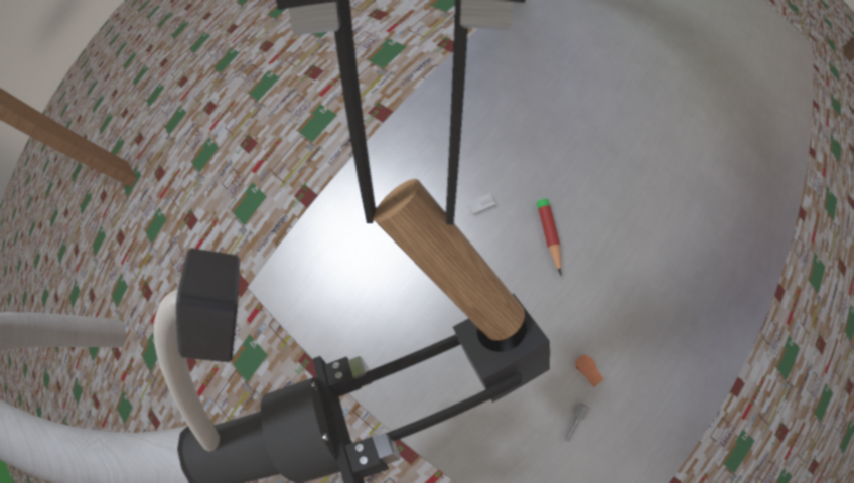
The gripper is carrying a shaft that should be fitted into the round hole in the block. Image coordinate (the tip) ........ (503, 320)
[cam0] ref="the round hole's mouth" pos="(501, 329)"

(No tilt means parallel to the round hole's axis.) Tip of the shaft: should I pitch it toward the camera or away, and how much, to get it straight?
Away, 9°
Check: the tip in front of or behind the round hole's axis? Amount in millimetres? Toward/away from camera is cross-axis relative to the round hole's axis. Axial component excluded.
0.9 mm behind
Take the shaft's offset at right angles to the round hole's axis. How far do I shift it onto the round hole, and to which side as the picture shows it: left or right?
2.3 mm to the left
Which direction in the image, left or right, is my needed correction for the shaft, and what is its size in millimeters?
Left, 2.3 mm
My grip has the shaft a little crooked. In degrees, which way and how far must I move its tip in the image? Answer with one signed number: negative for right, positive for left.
19°
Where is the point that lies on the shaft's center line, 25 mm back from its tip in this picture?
(481, 295)
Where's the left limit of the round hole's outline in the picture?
(477, 335)
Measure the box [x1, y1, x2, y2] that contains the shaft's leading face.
[483, 301, 524, 340]
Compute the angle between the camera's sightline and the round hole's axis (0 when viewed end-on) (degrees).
30
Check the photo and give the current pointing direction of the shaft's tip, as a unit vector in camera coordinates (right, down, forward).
[0.60, 0.65, 0.47]
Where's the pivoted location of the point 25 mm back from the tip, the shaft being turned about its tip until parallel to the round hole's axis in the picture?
(497, 295)
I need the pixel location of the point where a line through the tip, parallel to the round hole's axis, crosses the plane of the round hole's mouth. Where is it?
(505, 327)
